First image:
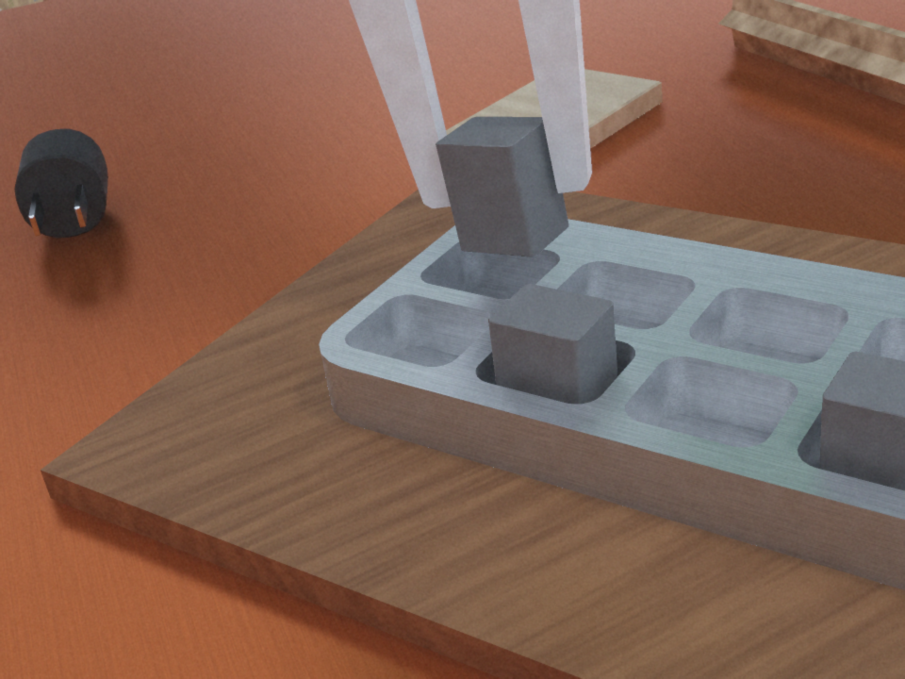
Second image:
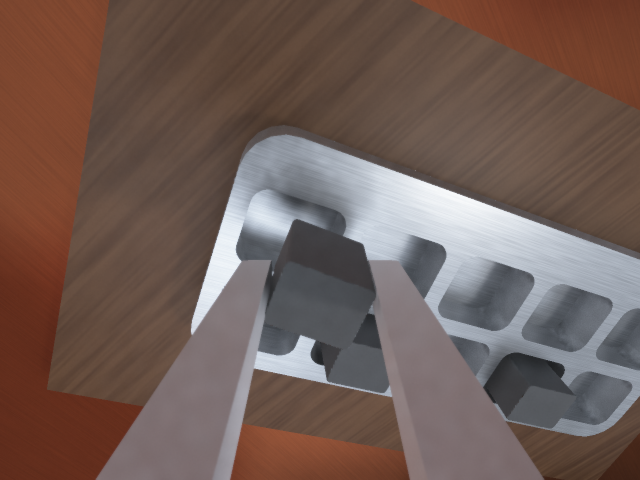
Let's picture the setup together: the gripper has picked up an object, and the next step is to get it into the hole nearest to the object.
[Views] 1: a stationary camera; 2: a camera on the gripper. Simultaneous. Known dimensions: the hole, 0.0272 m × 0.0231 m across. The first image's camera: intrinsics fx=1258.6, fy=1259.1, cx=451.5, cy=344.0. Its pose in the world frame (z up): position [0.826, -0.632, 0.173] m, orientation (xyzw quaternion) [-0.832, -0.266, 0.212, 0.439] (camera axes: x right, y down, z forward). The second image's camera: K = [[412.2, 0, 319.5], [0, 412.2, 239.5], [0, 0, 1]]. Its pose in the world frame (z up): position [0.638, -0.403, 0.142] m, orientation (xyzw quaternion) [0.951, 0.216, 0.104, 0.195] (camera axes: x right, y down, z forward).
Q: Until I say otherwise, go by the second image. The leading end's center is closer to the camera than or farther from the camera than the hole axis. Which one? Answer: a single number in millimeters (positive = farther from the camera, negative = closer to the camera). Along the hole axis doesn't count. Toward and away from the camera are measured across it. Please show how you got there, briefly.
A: The second image: leading end at [319, 256], hole at [291, 237]
The first image: leading end at [515, 238], hole at [490, 267]
Let g be the gap along the axis, d the offset away from the second image's camera, and s the offset to the right in the second image
s ≈ 6.5 mm
In the second image it looks 5.8 mm out along the axis: 0.41 g + 0.91 d - 0.06 s = 5.8
In the first image it looks 5.6 mm out along the axis: 0.88 g - 0.47 d - 0.05 s = 5.6
Solving: g = 8.4 mm, d = 3.0 mm
Answer: 3.0
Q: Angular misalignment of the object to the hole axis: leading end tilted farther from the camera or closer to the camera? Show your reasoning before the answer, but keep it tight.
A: If it were straight, the object would be seen about 28° from end-on
It's seen about 25° from end-on
Its rear end leans 28 - 25 = 3° closer to the camera, so its leading end points farther from the camera
Answer: farther
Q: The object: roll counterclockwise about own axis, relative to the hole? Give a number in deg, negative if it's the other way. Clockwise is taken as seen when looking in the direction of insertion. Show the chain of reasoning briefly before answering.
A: Across its leading end, its midline runs from [283, 243] to [353, 269]
Matched to the hole, that would run from [283, 244] to [353, 268]
So it's rolled about 1° clockwise
Answer: -1
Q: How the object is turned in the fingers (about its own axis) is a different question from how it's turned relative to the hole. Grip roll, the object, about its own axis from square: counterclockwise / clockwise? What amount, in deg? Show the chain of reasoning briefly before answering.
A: Across its leading end, its midline runs from [283, 243] to [353, 269]
Square in the fingers, that would run from [281, 256] to [356, 256]
So it's rolled about 22° clockwise
Answer: 22° clockwise
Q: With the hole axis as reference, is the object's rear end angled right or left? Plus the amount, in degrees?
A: 6° left
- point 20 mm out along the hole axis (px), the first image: [480, 186]
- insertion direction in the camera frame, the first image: [0.12, 0.84, 0.53]
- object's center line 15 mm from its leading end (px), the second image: [318, 284]
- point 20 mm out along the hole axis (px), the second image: [295, 273]
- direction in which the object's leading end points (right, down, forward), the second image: [0.00, -0.38, 0.92]
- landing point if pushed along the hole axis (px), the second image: [315, 243]
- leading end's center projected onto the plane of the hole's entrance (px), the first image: [518, 271]
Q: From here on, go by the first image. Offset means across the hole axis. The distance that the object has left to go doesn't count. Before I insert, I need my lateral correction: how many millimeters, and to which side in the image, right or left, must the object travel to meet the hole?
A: 6.2 mm, left
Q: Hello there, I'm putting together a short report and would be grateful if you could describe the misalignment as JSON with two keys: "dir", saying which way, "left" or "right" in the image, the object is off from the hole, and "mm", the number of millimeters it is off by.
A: {"dir": "right", "mm": 6.2}
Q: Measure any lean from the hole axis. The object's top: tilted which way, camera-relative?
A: Away from the camera.
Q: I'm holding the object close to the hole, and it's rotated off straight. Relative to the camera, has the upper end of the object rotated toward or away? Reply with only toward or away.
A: away
